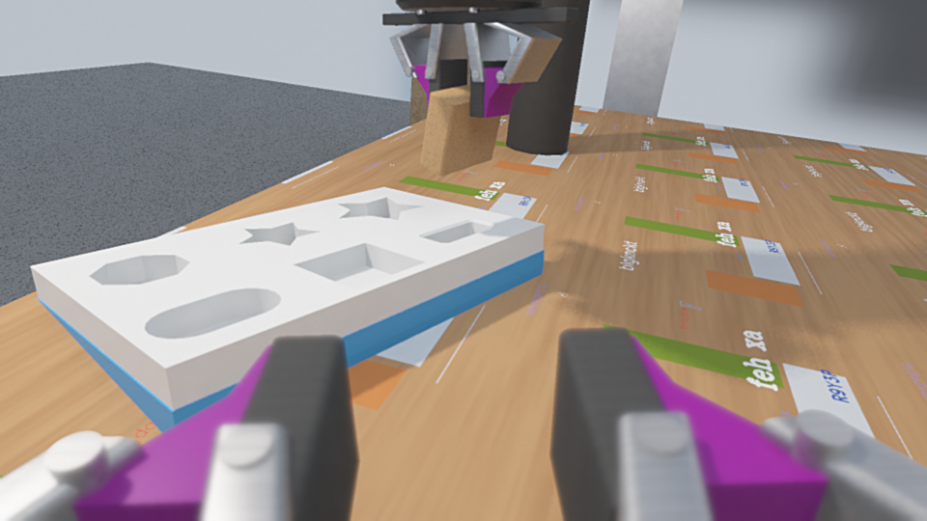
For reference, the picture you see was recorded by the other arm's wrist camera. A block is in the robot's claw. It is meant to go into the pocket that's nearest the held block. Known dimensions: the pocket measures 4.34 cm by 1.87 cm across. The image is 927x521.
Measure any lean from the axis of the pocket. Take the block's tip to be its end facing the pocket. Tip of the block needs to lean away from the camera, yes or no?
No
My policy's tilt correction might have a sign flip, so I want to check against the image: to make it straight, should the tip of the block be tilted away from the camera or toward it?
The tip should be tilted toward the camera.
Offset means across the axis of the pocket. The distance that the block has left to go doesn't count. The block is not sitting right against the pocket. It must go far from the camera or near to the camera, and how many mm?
Near to the camera, by 6.5 mm.
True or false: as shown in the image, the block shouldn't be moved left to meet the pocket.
True
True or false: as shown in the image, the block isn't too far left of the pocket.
False
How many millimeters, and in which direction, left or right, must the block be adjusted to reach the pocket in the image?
1.4 mm, right
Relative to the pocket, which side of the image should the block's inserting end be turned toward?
Right
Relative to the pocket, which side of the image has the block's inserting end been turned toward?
Left
